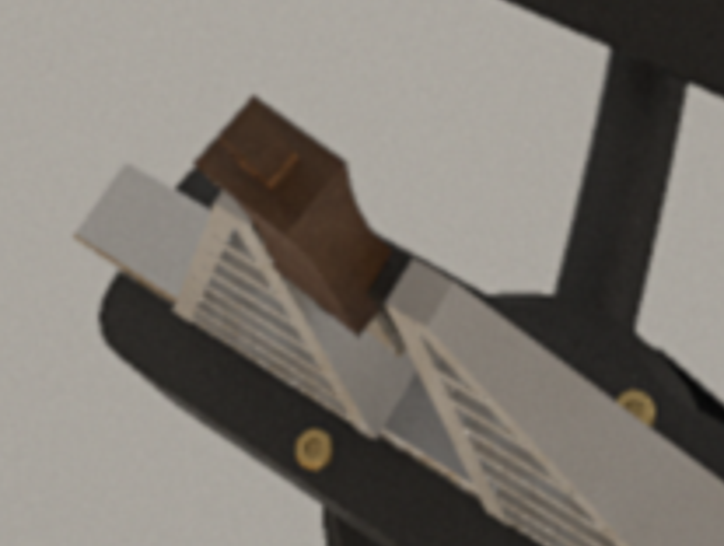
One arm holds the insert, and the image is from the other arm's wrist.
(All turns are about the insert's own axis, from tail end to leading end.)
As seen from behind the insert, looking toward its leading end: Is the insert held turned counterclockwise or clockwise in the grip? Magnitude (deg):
7 degrees counterclockwise
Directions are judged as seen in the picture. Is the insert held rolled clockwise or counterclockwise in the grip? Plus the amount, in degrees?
7 degrees clockwise
